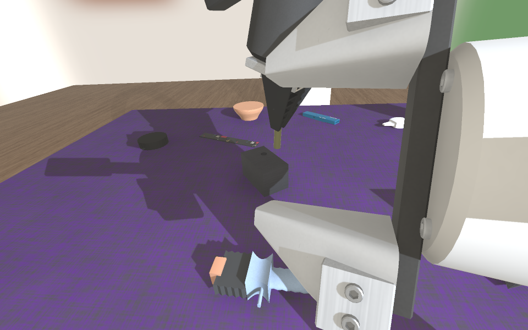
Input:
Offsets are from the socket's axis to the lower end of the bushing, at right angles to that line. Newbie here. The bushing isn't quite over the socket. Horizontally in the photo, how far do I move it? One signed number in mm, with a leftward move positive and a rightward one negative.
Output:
+15.8 mm
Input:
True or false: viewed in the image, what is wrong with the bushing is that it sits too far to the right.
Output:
True
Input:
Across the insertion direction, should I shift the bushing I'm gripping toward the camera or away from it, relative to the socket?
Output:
I should shift it away from the camera.
